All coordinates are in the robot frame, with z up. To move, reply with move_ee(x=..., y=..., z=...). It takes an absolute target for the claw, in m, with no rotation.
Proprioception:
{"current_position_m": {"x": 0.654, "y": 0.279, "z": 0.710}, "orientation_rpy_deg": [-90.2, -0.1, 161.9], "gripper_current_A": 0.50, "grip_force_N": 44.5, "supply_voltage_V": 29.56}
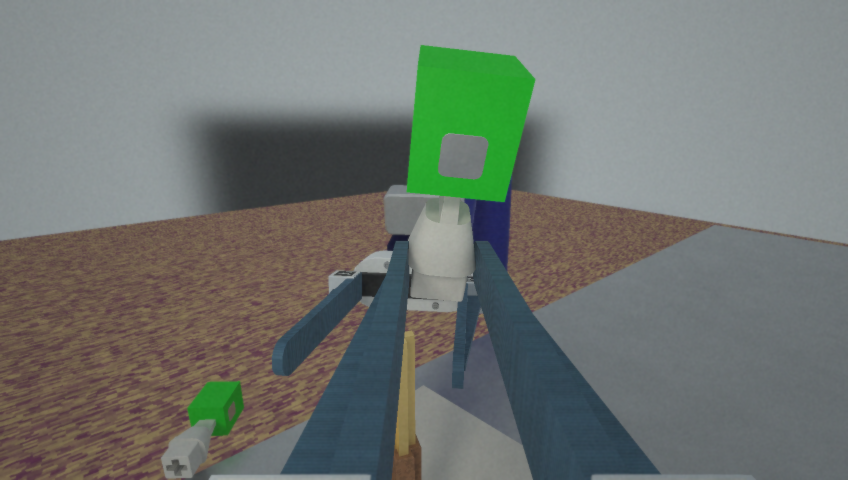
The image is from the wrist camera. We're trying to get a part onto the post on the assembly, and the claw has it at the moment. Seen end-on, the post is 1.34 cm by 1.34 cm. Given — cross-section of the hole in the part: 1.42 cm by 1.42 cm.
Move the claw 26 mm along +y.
move_ee(x=0.654, y=0.305, z=0.710)
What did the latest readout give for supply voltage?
29.56 V
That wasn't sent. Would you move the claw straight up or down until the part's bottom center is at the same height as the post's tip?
move_ee(x=0.654, y=0.279, z=0.681)
